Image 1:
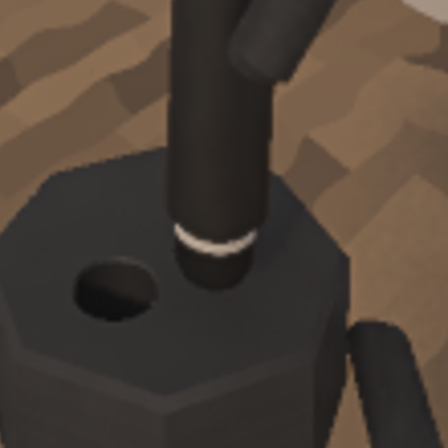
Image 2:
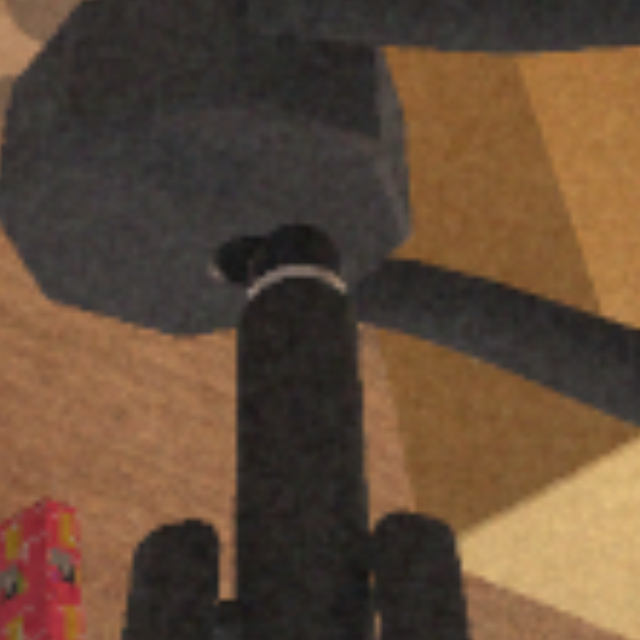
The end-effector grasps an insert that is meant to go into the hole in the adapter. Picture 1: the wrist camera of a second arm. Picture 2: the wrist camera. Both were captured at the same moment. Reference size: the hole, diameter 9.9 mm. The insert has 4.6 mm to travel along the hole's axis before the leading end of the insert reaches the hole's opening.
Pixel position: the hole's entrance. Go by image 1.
(116, 287)
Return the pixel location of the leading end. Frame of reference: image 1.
(213, 266)
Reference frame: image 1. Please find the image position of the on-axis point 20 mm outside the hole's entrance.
(115, 123)
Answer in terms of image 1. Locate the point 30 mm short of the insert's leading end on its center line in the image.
(224, 14)
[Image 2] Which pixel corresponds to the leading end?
(296, 246)
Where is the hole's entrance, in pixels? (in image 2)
(256, 263)
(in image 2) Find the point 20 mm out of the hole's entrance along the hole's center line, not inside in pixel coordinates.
(252, 459)
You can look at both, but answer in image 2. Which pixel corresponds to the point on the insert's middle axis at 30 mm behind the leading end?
(303, 571)
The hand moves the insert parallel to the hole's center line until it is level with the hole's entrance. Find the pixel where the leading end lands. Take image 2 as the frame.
(296, 205)
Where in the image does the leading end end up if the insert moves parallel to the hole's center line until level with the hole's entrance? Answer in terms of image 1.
(213, 304)
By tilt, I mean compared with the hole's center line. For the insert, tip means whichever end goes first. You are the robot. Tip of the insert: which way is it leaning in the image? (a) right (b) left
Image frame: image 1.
b
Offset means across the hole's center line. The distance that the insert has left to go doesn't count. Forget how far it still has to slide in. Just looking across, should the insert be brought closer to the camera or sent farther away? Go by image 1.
farther away
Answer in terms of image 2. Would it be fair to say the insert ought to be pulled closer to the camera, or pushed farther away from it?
pushed
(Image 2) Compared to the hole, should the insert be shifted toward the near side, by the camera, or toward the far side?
Toward the far side, 11.0 mm.
